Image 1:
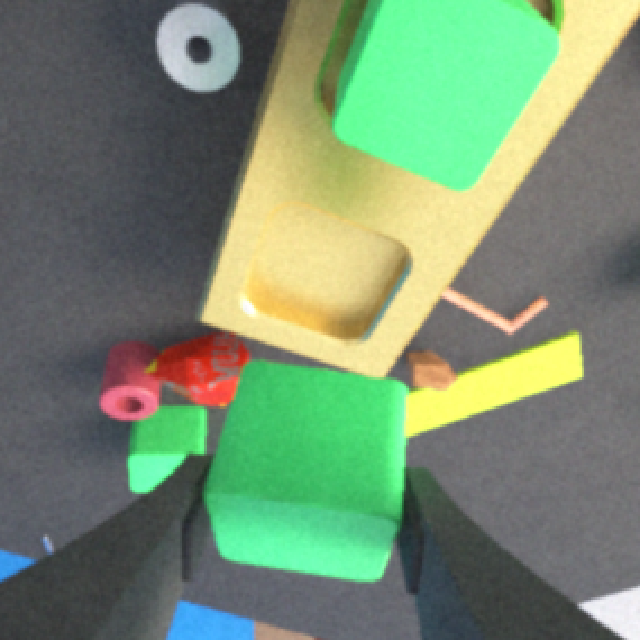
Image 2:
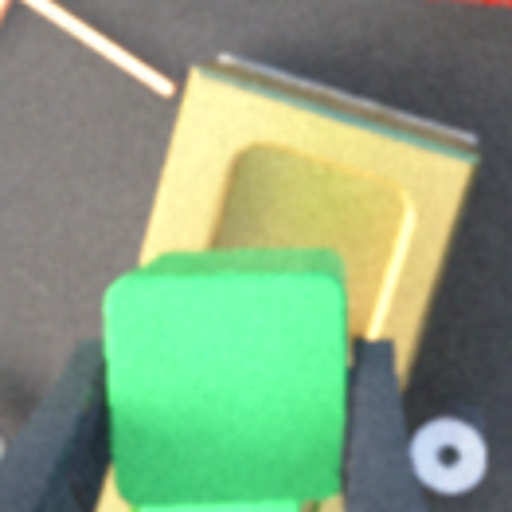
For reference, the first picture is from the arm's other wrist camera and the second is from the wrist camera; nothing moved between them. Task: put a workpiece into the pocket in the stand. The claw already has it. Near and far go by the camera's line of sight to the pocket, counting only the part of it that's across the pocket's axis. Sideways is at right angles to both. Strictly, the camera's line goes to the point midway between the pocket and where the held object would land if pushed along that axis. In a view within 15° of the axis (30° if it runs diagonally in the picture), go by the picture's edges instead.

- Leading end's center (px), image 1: [321, 415]
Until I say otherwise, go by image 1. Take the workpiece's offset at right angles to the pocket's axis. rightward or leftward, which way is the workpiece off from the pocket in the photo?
rightward
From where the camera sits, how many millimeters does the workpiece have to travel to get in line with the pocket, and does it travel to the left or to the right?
2.9 mm, to the left
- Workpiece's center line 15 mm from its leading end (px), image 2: [239, 369]
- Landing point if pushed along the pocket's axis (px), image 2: [289, 267]
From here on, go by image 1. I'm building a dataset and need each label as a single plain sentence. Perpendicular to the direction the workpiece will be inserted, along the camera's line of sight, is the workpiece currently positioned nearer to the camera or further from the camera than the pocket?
It is positioned nearer to the camera.
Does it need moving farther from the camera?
Yes.
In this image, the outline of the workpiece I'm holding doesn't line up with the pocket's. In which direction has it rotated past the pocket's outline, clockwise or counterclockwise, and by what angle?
Counterclockwise, 18°.
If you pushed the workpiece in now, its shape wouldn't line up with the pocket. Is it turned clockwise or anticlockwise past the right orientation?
It's turned anticlockwise past it.
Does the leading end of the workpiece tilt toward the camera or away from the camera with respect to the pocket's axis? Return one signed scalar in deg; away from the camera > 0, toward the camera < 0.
-6
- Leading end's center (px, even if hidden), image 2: [250, 345]
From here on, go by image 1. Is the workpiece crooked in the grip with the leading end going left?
No
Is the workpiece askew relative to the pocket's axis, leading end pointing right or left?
Right
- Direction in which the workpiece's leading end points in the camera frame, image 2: [-0.10, -0.10, 0.99]
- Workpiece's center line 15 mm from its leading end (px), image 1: [310, 482]
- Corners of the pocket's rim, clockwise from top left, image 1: [279, 198], [417, 253], [358, 349], [238, 308]
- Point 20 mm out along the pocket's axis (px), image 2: [291, 276]
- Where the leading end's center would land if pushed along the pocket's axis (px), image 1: [334, 273]
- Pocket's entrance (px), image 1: [323, 282]
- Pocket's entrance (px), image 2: [303, 251]
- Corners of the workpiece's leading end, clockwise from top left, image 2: [151, 253], [342, 249], [345, 432], [158, 440]
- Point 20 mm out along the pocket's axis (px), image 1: [317, 330]
